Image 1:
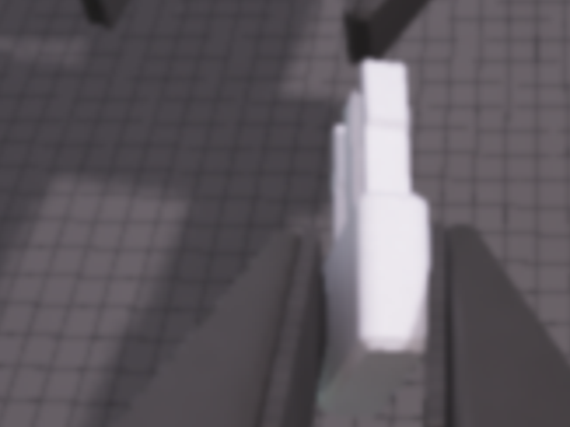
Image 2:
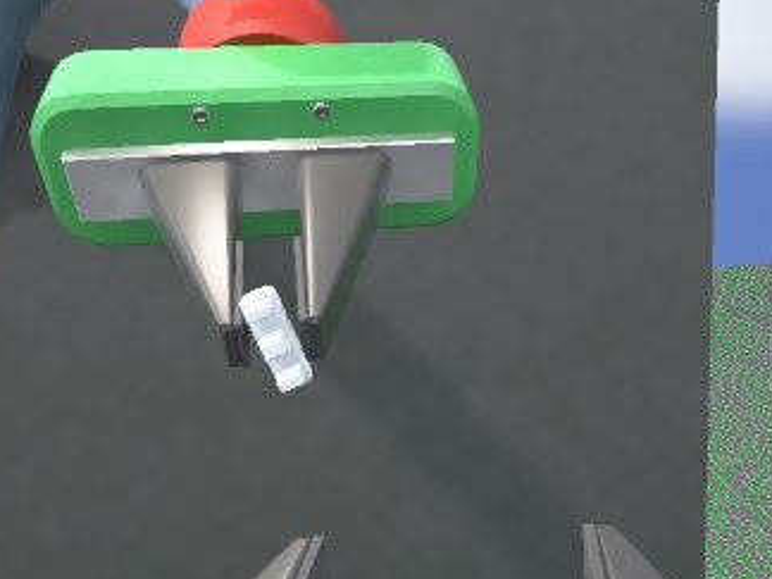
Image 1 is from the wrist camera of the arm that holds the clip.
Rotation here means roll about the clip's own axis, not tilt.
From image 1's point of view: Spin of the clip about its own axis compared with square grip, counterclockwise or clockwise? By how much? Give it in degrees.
19 degrees clockwise

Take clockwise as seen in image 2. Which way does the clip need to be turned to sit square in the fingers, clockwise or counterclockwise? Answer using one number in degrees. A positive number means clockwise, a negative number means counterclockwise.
19
